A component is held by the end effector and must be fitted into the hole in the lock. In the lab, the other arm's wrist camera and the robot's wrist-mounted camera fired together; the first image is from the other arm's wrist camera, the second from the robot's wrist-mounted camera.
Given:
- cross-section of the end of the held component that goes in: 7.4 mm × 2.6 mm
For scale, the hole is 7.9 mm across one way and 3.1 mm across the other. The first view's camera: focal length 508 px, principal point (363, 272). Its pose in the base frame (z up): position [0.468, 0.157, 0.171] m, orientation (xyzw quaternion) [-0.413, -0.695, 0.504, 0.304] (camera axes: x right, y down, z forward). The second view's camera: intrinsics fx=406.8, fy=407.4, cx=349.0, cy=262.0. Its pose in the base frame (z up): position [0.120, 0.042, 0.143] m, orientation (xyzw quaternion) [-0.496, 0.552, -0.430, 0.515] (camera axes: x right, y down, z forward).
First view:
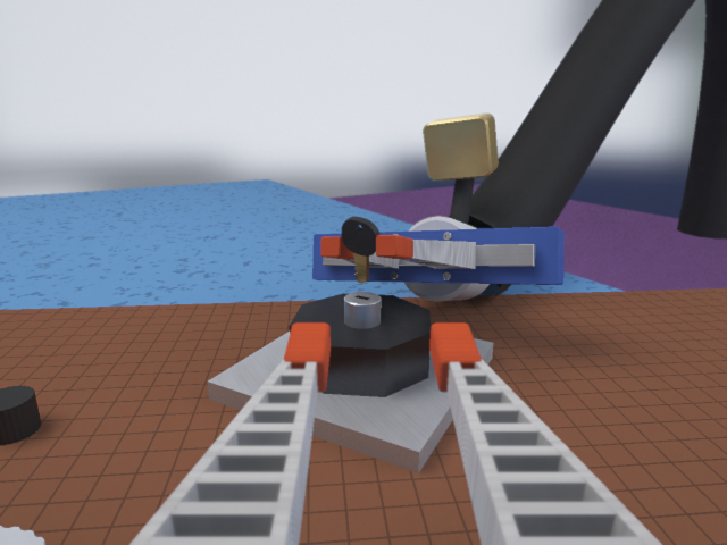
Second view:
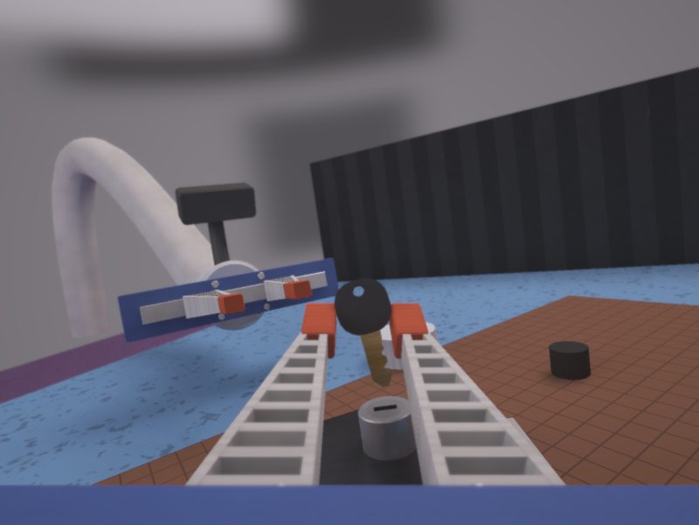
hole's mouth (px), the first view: (362, 297)
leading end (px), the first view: (361, 281)
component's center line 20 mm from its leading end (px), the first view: (360, 249)
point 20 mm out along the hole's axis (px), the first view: (362, 260)
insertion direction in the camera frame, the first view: [-0.01, 0.95, 0.31]
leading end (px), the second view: (386, 386)
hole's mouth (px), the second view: (385, 408)
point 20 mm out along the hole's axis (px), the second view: (377, 351)
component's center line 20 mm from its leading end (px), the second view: (369, 328)
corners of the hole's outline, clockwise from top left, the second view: (373, 407), (396, 404), (397, 408), (373, 411)
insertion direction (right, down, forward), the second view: [0.14, 0.98, 0.10]
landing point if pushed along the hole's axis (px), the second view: (389, 408)
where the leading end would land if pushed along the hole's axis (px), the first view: (361, 296)

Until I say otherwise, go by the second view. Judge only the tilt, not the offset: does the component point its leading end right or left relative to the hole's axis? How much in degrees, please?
9 degrees right

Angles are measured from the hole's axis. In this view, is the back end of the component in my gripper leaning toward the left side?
Yes

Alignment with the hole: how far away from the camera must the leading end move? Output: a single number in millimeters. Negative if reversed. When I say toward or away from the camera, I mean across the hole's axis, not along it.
1.0

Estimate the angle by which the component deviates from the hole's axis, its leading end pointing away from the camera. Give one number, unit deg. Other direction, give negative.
-18

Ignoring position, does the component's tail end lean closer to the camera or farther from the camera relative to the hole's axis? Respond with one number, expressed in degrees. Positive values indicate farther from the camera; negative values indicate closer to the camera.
18
